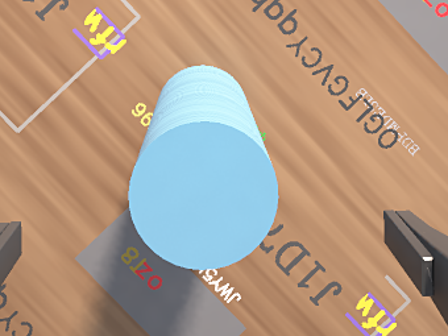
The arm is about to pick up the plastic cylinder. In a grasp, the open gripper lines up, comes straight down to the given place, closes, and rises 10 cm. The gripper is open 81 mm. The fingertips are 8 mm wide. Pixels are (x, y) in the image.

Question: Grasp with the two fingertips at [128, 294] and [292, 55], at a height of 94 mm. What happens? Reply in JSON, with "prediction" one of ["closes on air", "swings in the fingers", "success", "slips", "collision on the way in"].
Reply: {"prediction": "success"}
